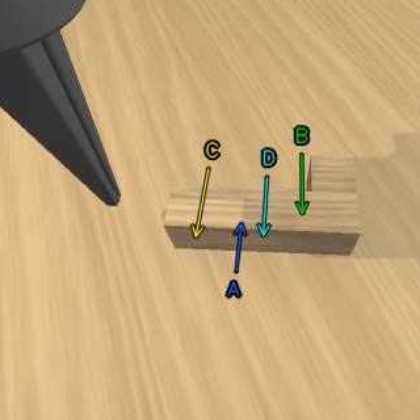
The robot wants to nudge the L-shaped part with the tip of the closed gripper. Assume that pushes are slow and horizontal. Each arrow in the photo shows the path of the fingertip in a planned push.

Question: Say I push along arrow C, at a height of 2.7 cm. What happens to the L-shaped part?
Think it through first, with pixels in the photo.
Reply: The push goes from (208, 168) to (195, 236).
In the photo, it goes mostly down.
The center of mass is at (278, 214). Projected to the push's height, it's at (278, 205).
The push's line passes left of the center of mass.
Pushing down, left of the center of mass, turns it counterclockwise.
Answer: It slides, and turns counterclockwise by about 25° (seen from above).
